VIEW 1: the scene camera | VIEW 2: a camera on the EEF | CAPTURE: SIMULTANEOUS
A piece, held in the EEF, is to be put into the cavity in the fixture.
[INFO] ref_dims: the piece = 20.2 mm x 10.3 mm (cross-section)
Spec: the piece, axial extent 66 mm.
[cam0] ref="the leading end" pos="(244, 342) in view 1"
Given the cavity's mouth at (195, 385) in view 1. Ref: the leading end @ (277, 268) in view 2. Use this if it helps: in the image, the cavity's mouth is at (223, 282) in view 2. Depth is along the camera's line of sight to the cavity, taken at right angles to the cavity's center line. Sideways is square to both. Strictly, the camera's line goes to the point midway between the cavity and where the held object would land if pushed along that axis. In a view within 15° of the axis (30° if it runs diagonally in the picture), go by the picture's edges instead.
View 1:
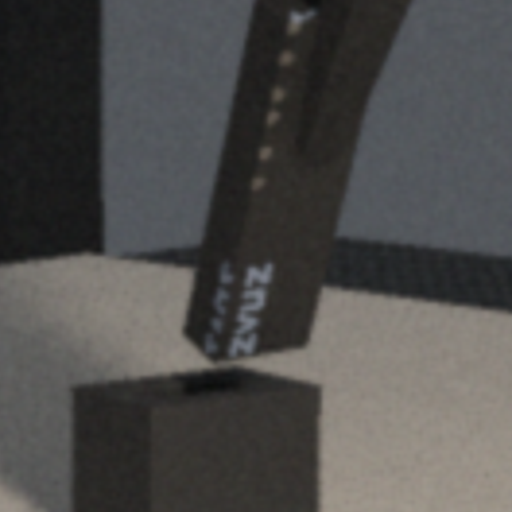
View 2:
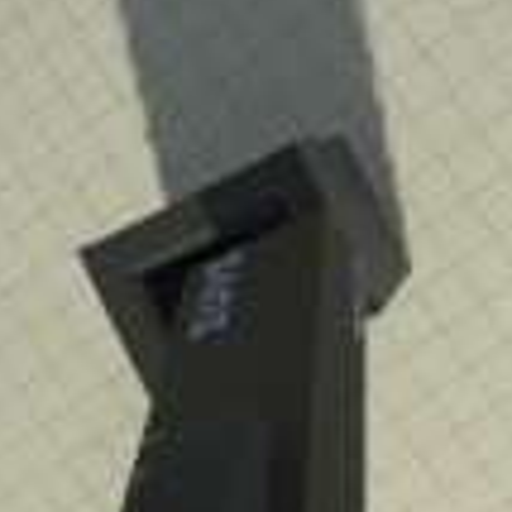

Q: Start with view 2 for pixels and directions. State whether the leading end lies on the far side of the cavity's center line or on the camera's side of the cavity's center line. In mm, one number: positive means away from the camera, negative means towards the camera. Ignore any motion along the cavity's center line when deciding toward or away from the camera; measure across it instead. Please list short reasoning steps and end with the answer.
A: View 2: leading end at (277, 268), cavity at (223, 282)
View 1: leading end at (244, 342), cavity at (195, 385)
Let g be the gap along the axis, d the offset away from view 2's camera, and s the offset downward in view 2
s ≈ 2.0 mm
In view 2 it looks -6.9 mm out along the axis: 0.31 g + 0.95 d - 0.02 s = -6.9
In view 1 it looks 7.7 mm out along the axis: 0.98 g - 0.11 d - 0.14 s = 7.7
Solving: g = 7.1 mm, d = -9.5 mm
So: -9.5
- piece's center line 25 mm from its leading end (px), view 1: (273, 218)
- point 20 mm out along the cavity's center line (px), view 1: (195, 273)
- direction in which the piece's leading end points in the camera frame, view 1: [-0.10, 0.81, 0.57]
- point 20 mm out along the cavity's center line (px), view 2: (178, 306)
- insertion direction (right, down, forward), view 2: [0.17, 0.07, 0.98]
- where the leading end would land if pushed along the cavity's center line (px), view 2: (288, 261)
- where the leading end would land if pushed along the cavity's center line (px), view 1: (244, 380)
